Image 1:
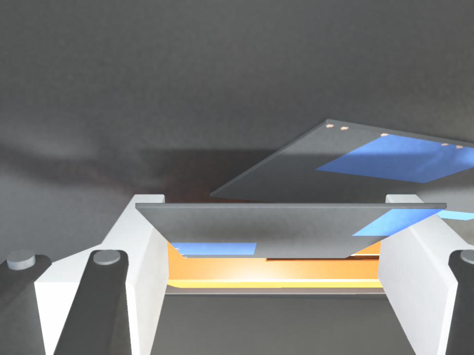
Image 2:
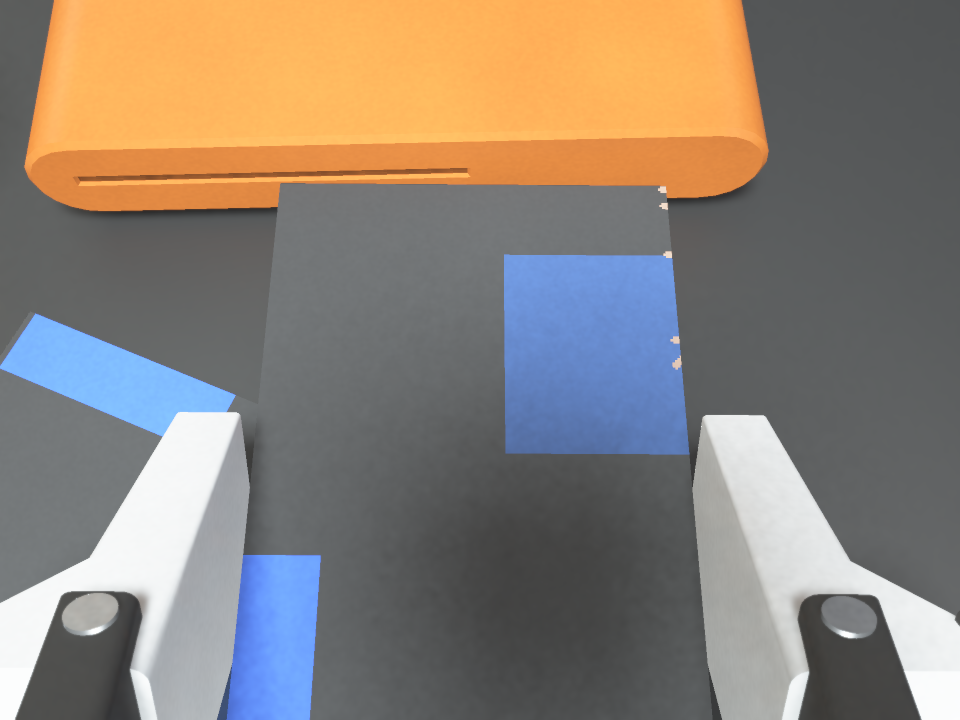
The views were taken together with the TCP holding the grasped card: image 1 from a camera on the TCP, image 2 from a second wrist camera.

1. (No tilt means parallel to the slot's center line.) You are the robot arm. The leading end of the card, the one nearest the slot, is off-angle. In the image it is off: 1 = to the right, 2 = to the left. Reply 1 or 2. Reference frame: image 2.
1

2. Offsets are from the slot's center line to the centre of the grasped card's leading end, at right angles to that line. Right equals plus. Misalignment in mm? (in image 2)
28 mm

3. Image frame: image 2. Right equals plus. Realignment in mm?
-28 mm
